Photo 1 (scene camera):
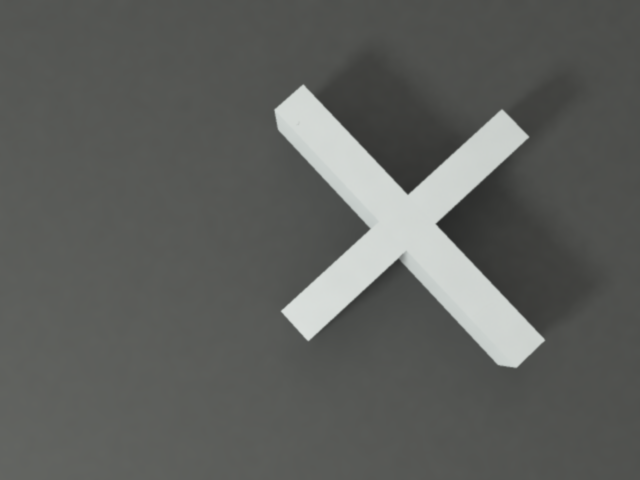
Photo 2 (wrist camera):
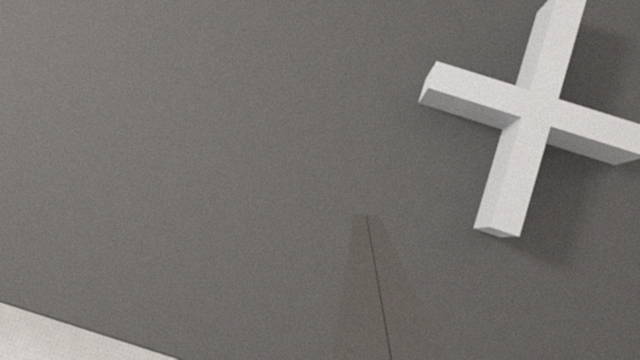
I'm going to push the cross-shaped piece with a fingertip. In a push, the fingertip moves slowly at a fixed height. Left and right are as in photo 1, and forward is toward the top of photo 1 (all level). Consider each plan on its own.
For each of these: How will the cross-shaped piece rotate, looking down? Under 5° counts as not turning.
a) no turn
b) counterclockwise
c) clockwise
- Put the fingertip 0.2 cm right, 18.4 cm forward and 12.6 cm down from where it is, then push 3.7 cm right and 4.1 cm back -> c
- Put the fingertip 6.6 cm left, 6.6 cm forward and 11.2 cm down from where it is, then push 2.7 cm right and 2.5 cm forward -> a
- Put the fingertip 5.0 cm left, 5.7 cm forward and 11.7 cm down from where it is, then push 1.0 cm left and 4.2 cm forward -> c
